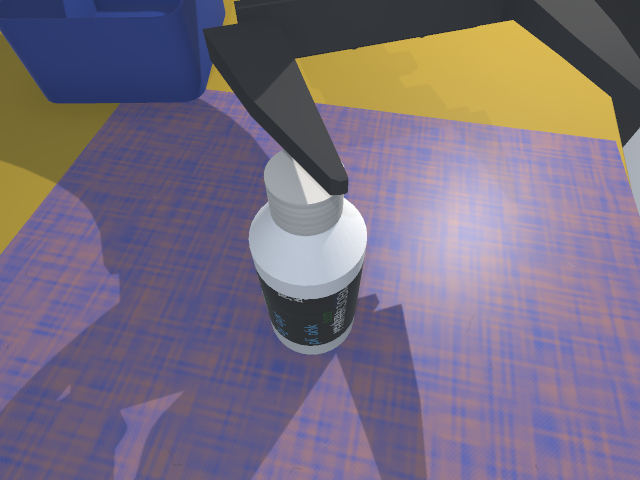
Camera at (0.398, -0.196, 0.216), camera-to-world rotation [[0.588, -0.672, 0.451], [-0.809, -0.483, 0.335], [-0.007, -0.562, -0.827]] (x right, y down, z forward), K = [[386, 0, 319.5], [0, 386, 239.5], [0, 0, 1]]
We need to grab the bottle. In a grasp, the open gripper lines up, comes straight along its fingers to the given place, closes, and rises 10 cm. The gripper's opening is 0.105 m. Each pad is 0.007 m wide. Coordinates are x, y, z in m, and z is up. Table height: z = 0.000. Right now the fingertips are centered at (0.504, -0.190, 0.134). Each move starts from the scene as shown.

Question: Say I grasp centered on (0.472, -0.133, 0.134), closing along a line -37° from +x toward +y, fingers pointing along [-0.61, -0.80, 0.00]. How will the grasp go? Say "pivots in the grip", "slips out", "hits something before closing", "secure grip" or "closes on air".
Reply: closes on air

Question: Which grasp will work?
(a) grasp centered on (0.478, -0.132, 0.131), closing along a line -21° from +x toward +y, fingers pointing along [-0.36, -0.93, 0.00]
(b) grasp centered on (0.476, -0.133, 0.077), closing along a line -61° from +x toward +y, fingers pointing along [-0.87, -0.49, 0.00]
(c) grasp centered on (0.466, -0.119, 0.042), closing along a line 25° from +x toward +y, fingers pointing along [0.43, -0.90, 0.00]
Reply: (b)

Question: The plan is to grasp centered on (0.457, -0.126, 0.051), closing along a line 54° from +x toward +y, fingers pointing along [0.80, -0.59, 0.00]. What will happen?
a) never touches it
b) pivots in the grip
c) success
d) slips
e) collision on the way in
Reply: d

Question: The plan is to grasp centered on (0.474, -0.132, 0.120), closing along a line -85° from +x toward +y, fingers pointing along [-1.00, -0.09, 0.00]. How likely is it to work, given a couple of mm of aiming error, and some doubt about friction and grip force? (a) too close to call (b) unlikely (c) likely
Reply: a
